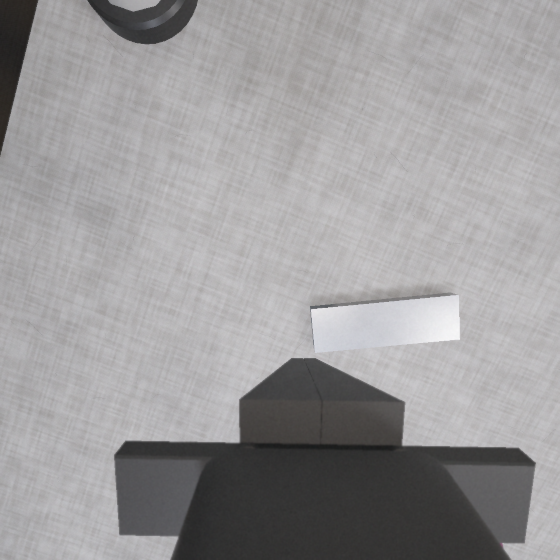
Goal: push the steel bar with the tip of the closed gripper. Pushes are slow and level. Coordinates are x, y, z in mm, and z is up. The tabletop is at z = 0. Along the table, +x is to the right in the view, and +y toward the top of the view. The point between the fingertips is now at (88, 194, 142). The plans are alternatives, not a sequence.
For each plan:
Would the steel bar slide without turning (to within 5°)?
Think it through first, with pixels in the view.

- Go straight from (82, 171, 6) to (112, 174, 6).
Center of mass: (383, 322)
Path: (285, 331) to (318, 328)
The line of the push goes through the center of mass.
That leaves almost no lever to turn it.
Answer: Yes.

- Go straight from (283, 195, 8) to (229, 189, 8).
Center of mass: (383, 322)
Path: (510, 307) to (448, 313)
Looking along the push, its line passes 3 mm right of the center of mass.
That leaves almost no lever to turn it.
Answer: Yes.

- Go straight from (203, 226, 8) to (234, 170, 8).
Center of mass: (383, 322)
Path: (422, 272) to (452, 333)
Looking along the push, its line passes 50 mm left of the center of mass.
Pushing on the left turns it clockwise.
Answer: No.

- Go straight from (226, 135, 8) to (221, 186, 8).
Center of mass: (383, 322)
Path: (441, 369) to (440, 316)
Looking along the push, its line passes 51 mm right of the center of mass.
Pushing on the right turns it counterclockwise.
Answer: No.

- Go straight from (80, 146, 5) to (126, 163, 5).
Center of mass: (383, 322)
Path: (283, 356) to (333, 339)
The line of the push goes through the center of mass.
That leaves almost no lever to turn it.
Answer: Yes.
